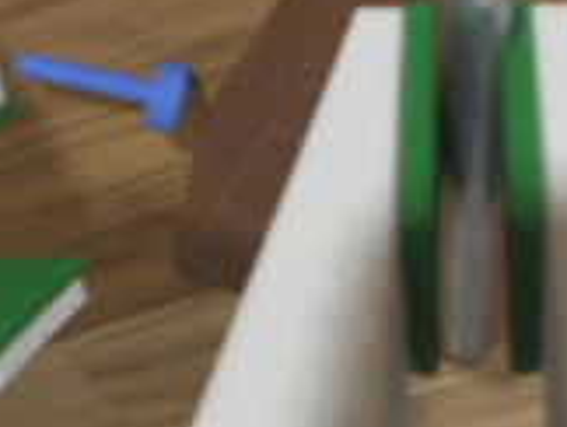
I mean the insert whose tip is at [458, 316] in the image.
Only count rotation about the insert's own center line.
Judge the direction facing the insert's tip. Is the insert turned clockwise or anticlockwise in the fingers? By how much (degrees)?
15 deg clockwise
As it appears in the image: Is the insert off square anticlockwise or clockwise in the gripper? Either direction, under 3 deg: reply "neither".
anticlockwise
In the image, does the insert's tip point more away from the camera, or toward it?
away
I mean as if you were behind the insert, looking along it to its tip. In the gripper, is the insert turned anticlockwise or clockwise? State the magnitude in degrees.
15 deg anticlockwise
